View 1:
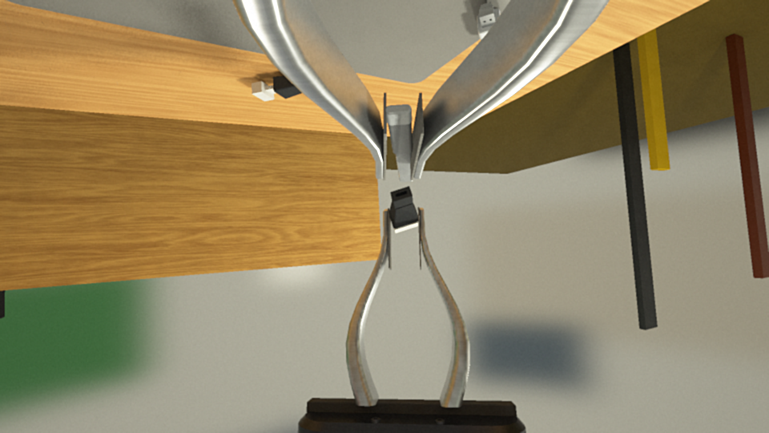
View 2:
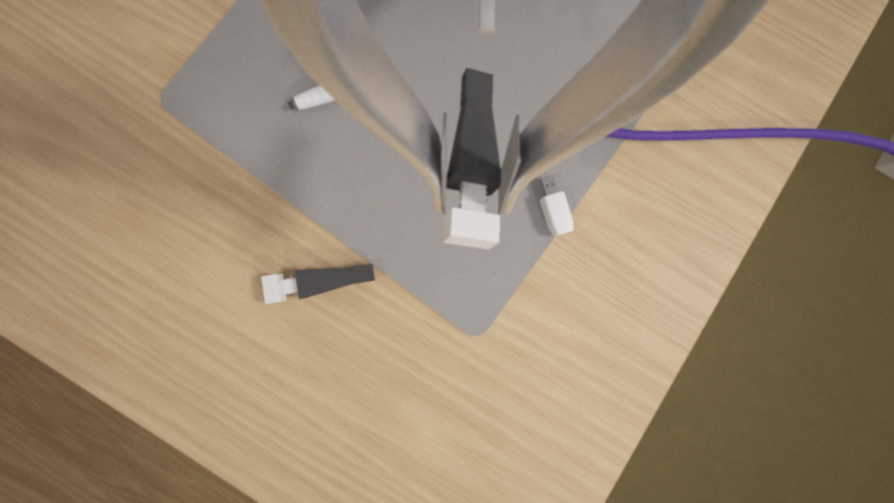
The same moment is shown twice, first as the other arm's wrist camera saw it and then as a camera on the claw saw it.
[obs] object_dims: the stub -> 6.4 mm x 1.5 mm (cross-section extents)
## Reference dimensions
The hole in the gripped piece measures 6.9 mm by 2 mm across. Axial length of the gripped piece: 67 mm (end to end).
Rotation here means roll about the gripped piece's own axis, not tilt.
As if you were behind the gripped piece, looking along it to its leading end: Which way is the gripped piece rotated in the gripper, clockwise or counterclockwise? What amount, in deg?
16.7° clockwise

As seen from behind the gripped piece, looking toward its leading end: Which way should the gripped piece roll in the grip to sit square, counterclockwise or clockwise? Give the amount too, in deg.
16.7° counterclockwise
